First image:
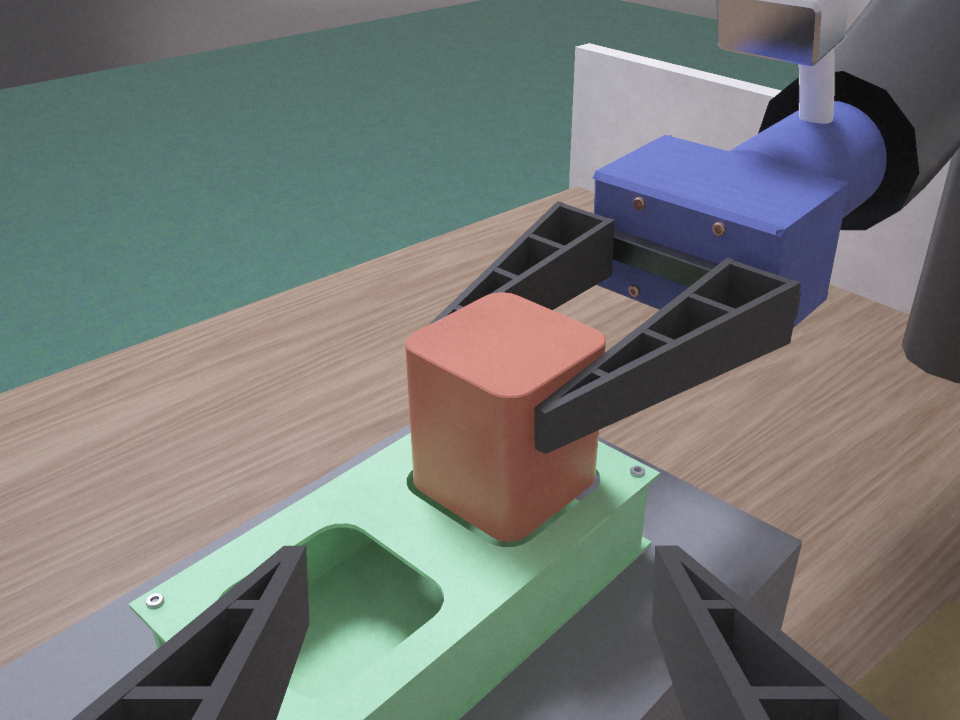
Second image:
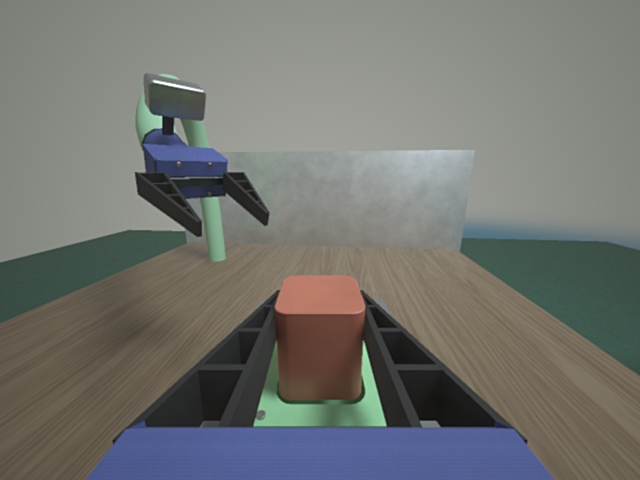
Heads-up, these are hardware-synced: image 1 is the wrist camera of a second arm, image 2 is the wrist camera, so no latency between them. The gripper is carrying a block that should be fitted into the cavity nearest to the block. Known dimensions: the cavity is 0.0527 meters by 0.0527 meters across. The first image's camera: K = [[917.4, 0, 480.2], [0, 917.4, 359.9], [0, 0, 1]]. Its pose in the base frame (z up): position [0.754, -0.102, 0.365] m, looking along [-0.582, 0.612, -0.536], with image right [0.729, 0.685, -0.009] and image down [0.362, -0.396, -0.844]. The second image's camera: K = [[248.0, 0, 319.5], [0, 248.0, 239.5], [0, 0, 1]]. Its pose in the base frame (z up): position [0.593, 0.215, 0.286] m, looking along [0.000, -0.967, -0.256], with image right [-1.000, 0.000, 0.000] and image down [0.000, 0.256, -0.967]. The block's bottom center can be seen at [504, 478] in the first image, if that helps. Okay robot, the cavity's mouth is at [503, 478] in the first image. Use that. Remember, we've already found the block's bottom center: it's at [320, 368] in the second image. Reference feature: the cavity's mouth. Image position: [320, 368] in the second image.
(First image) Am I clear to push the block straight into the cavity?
Yes. It's lined up and straight, so push it straight in.
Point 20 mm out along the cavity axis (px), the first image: [503, 431]
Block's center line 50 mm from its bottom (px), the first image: [505, 354]
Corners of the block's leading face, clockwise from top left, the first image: [403, 481], [499, 419], [604, 476], [510, 550]
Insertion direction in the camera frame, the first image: [0.01, 0.84, 0.54]
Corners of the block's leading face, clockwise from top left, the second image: [287, 343], [352, 343], [363, 400], [277, 400]
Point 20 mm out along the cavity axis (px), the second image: [320, 342]
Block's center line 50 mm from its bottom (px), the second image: [319, 299]
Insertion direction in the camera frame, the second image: [0.00, 0.97, 0.26]
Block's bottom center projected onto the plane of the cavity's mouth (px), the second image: [320, 368]
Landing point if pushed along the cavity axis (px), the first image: [504, 479]
